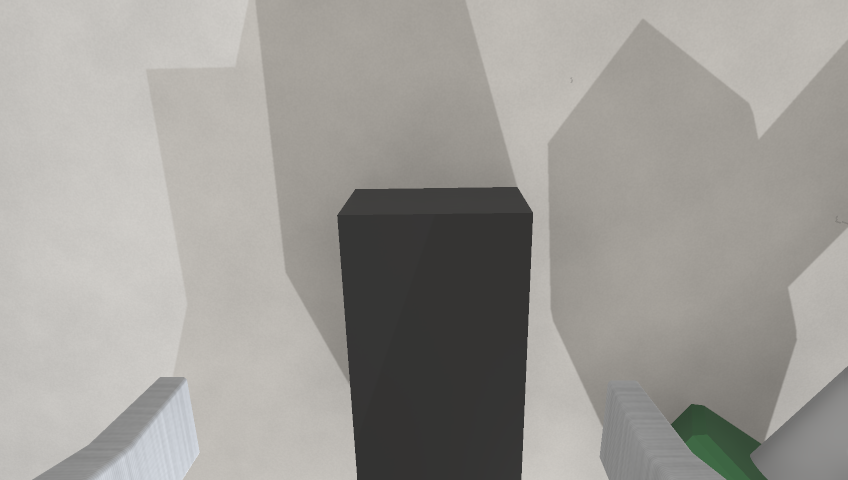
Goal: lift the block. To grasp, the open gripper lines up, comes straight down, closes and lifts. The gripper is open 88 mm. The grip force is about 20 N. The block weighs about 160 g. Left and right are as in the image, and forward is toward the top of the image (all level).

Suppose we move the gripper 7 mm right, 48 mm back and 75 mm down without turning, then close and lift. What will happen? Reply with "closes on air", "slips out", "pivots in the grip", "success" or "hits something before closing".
success
